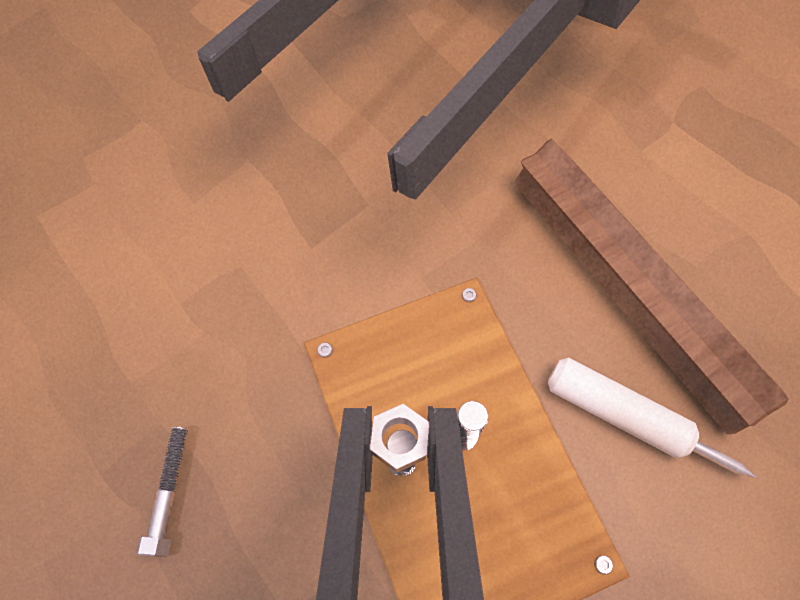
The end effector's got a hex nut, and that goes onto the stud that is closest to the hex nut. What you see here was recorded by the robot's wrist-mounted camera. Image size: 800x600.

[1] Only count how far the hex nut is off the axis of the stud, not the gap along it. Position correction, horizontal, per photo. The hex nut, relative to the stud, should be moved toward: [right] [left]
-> Right
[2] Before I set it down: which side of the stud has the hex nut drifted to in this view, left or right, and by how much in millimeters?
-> Left, 0.6 millimeters
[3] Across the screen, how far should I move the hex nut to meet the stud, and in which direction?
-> 0.6 mm to the right
